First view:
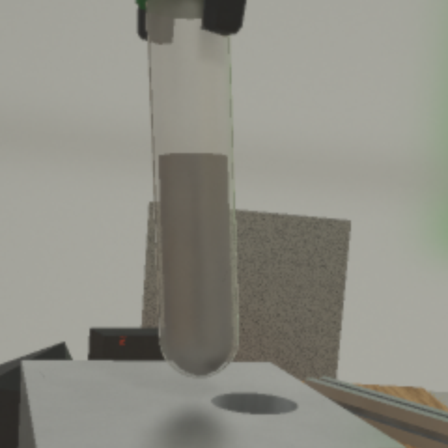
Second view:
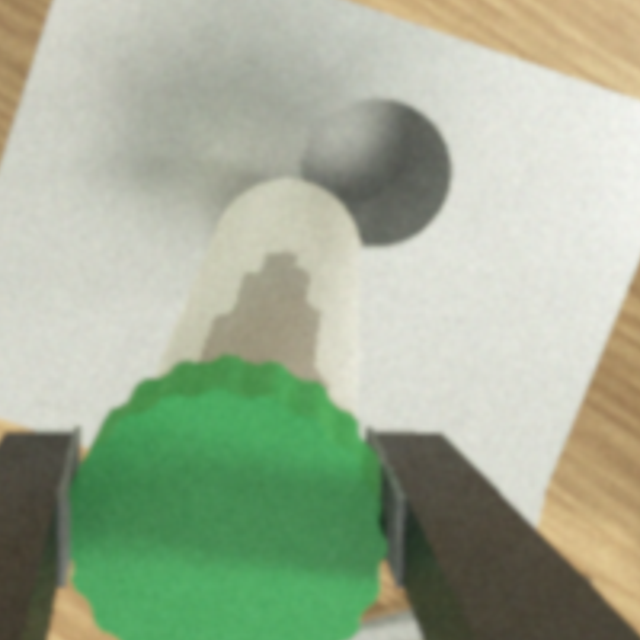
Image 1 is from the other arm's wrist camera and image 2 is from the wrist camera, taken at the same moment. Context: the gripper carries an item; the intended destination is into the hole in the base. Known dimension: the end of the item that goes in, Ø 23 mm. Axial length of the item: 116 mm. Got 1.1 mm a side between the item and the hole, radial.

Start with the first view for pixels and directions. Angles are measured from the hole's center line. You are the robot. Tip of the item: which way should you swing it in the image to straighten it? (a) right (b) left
b

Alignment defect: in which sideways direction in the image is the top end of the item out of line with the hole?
Left

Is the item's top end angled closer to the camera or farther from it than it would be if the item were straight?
It's angled farther from the camera.

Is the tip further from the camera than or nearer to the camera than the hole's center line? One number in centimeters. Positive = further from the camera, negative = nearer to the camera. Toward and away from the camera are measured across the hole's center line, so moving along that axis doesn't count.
0.61

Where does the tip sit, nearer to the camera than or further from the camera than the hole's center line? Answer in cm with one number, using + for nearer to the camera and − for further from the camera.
-0.61

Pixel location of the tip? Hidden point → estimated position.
(200, 377)

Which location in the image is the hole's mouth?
(254, 403)

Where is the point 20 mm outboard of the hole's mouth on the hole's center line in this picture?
(260, 335)

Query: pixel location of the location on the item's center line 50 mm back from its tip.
(195, 205)

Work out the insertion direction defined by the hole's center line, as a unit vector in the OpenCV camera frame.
[-0.09, 0.99, 0.12]

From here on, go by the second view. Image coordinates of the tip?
(289, 236)

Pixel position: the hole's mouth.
(376, 173)

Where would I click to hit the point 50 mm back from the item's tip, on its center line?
(270, 325)

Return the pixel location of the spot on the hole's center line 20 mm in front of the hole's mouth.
(390, 191)

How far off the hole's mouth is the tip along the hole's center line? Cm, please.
0.53 cm

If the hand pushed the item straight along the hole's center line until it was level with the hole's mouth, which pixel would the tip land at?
(288, 230)

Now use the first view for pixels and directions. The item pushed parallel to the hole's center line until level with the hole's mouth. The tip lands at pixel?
(199, 394)

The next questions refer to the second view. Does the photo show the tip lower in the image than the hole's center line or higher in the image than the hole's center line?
Lower

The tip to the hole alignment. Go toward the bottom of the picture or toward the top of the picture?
Up
